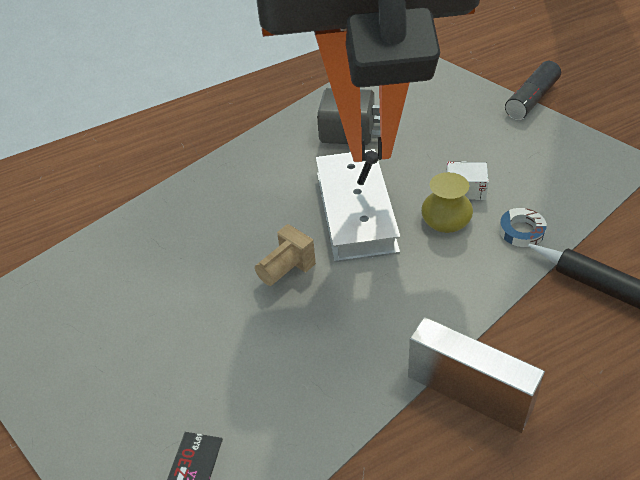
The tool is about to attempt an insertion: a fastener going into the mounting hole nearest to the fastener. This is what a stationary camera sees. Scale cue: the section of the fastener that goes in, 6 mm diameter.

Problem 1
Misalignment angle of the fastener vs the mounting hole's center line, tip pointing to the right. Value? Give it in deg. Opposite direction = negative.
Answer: -19.7
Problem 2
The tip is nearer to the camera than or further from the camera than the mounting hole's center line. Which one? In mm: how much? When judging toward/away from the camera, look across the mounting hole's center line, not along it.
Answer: 0.3 mm further
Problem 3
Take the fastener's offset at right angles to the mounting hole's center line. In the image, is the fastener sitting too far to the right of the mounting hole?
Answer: Yes
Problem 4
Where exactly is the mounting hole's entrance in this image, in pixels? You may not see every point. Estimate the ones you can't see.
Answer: (357, 191)
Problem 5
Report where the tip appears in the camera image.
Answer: (360, 183)
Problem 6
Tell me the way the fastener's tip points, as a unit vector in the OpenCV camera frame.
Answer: [-0.28, 0.68, 0.68]
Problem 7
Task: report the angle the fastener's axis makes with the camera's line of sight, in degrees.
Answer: 52.6
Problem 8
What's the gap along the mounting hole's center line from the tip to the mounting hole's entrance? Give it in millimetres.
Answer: 8.3 mm
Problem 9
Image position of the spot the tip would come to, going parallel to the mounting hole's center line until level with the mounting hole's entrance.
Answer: (360, 191)
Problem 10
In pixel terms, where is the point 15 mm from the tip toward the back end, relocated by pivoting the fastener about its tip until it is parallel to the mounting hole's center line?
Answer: (359, 168)
